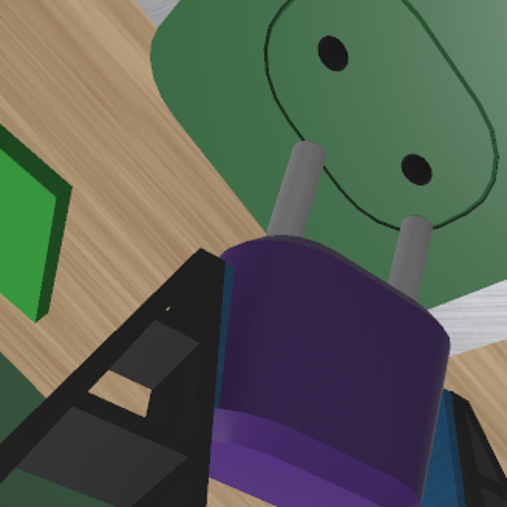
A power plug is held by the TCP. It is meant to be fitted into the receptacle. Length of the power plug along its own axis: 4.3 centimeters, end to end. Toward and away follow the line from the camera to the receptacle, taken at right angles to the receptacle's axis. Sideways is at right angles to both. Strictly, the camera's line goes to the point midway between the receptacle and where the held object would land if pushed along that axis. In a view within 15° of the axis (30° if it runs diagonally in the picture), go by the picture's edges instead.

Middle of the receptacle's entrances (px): (375, 112)
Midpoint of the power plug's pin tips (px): (366, 187)
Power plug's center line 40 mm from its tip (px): (294, 464)
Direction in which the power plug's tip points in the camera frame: [0.23, -0.87, 0.44]
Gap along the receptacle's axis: 7.2 mm
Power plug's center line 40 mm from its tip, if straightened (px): (172, 374)
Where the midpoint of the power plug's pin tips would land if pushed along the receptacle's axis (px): (393, 161)
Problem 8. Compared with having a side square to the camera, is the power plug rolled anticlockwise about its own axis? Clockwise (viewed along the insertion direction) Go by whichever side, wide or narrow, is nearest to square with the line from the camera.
No
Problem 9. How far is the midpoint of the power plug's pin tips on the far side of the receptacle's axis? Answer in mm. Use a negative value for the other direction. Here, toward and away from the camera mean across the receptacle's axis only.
3.3
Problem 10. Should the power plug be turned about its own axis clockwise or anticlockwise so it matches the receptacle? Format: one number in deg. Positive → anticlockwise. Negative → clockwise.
0
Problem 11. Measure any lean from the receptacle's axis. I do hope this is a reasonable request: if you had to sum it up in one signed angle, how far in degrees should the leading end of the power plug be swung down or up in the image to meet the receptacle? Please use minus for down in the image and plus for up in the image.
-25°
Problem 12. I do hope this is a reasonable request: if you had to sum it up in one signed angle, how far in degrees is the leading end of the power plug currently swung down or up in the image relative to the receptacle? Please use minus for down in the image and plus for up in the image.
+25°
